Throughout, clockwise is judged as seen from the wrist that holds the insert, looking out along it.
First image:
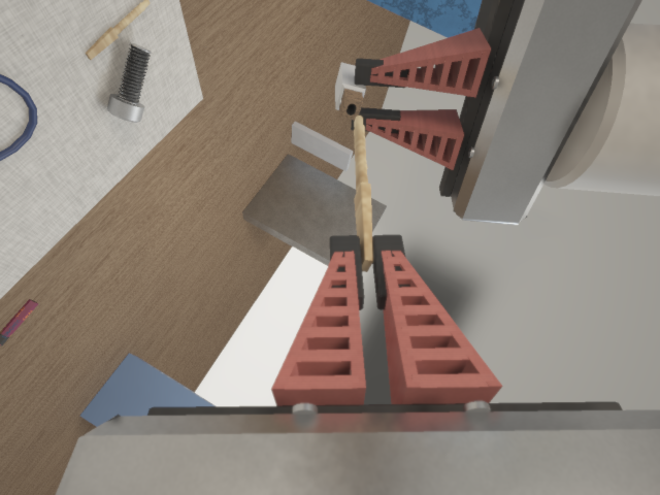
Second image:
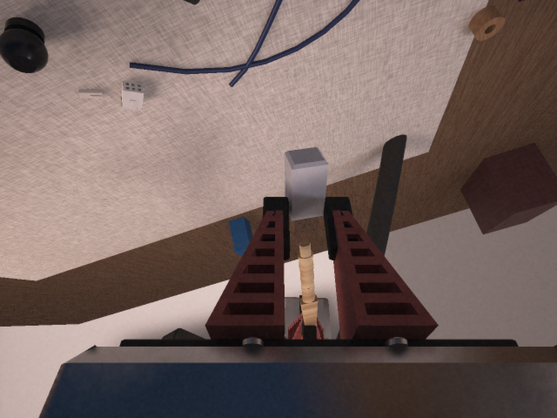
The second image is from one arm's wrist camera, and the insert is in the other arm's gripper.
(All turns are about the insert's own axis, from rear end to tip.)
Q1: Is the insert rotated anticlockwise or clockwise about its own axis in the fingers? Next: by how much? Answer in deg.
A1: Clockwise, 13°
